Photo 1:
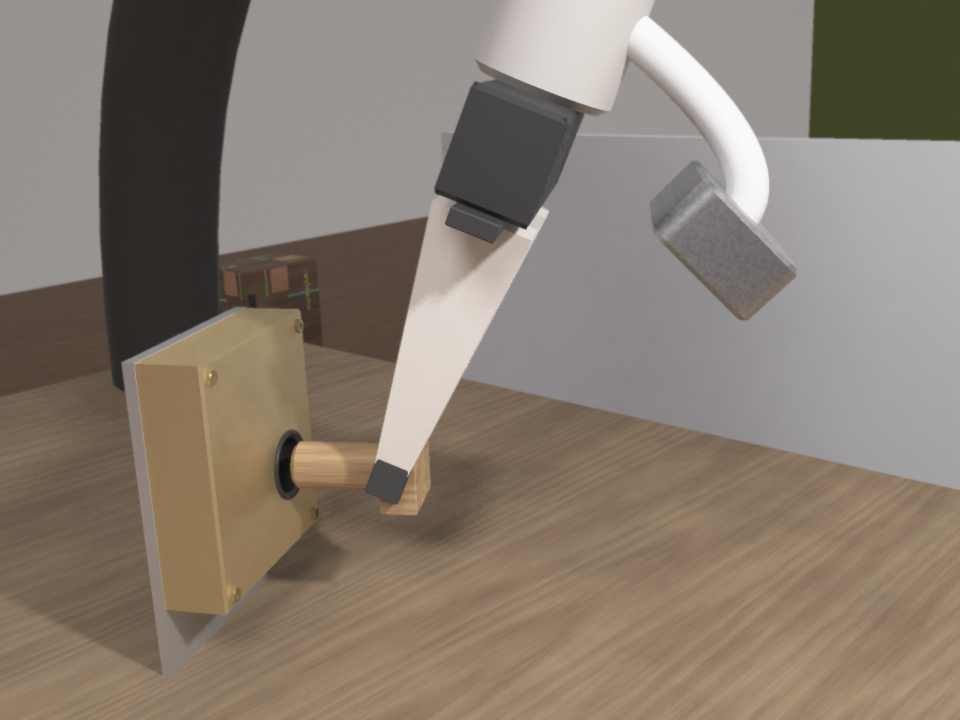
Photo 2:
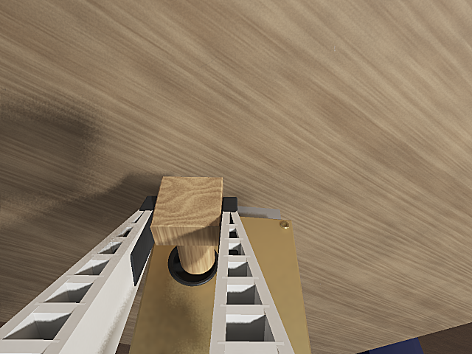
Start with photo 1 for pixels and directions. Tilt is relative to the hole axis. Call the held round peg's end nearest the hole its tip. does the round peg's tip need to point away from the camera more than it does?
yes
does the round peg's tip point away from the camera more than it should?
no
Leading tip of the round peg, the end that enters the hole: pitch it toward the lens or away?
Away
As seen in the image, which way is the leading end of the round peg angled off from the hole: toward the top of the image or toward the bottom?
bottom
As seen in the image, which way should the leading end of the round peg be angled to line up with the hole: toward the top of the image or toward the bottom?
top
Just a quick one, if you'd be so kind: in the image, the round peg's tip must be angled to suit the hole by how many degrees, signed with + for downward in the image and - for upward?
-2°
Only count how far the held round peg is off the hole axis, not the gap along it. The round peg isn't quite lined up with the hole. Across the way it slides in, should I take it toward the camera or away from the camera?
away
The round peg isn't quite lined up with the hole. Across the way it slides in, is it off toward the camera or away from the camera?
toward
